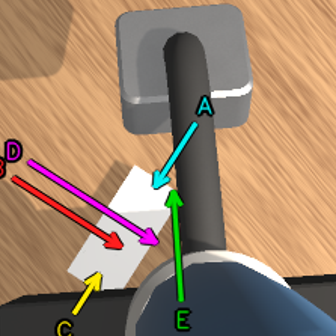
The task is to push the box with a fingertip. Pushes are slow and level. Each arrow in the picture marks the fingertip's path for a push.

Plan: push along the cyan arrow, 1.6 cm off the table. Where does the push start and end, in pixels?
From (194, 124) to (155, 186)

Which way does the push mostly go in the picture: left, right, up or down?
down

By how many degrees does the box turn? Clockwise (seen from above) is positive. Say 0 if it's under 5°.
0
